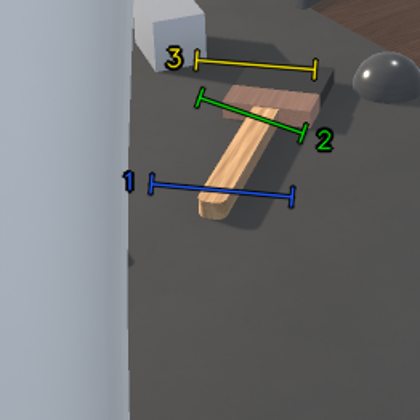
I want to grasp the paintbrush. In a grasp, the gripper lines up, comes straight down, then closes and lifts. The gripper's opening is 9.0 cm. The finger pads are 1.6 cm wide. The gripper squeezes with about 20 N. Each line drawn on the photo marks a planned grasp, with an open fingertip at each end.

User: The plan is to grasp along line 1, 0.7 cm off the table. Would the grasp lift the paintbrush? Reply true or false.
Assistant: true
